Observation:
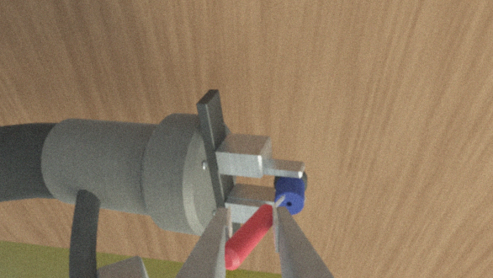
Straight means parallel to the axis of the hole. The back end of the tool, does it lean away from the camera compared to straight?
No
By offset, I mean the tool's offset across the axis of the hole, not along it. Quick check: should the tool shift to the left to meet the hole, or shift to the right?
It should shift to the right.
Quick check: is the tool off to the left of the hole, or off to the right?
It's off to the left.
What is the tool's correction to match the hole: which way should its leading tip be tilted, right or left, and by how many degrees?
Left, 17 degrees
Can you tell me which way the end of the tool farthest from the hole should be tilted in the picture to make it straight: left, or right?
Right
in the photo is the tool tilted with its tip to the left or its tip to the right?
right
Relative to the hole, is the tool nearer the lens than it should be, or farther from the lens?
Nearer
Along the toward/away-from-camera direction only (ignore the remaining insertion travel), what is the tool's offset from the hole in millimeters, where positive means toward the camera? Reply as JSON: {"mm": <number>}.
{"mm": 6}
